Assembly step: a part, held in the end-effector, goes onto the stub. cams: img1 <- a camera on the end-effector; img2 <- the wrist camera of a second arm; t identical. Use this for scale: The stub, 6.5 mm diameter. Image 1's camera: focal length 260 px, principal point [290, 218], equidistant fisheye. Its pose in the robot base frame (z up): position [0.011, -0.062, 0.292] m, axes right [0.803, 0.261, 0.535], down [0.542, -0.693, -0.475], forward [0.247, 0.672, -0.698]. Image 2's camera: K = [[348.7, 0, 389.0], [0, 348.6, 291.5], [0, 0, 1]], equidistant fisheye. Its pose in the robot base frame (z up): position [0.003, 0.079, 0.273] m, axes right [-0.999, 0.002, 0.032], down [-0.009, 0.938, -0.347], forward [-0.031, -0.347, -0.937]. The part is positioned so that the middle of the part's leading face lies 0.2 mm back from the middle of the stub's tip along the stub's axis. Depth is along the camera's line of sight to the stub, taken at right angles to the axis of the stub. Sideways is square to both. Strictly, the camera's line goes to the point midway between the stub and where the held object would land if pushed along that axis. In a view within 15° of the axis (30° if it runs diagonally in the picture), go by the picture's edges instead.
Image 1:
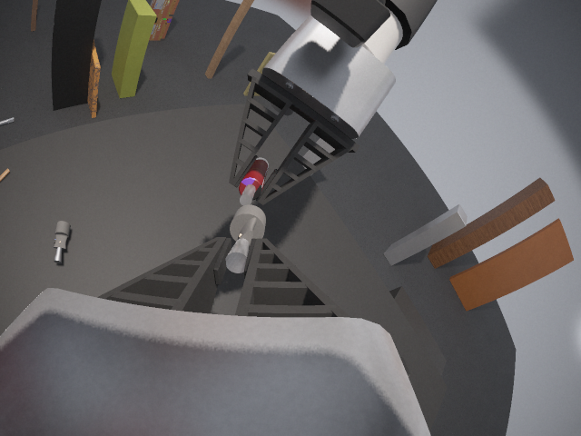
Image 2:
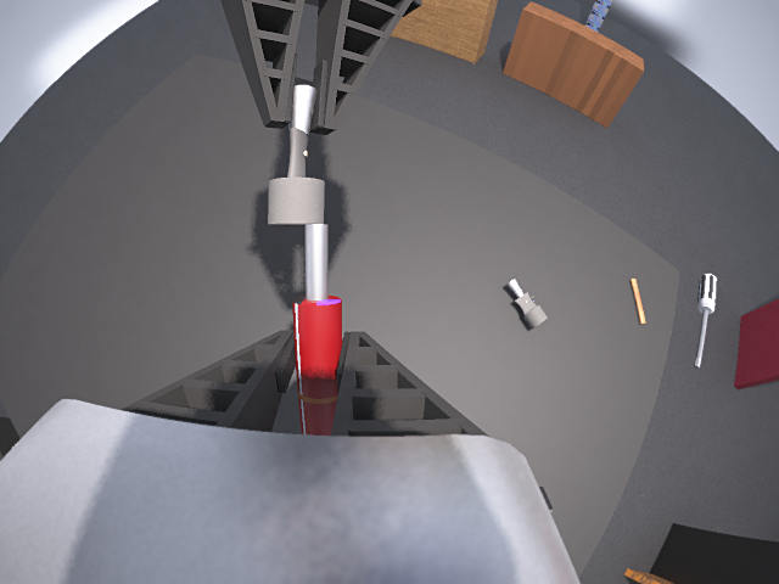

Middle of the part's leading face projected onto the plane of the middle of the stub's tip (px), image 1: [250, 219]
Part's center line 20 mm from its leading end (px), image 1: [245, 236]
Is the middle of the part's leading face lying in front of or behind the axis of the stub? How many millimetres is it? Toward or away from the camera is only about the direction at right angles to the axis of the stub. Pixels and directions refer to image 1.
9 mm behind
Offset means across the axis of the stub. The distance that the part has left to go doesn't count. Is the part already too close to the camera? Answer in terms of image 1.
No
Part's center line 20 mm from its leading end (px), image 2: [297, 161]
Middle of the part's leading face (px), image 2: [295, 225]
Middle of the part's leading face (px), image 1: [250, 219]
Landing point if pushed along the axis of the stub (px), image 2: [295, 225]
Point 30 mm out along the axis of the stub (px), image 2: [319, 122]
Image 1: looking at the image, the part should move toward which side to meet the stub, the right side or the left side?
the left side
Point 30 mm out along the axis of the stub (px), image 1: [236, 223]
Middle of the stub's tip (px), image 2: [316, 224]
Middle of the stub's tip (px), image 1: [245, 200]
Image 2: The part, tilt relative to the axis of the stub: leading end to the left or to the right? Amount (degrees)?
0°
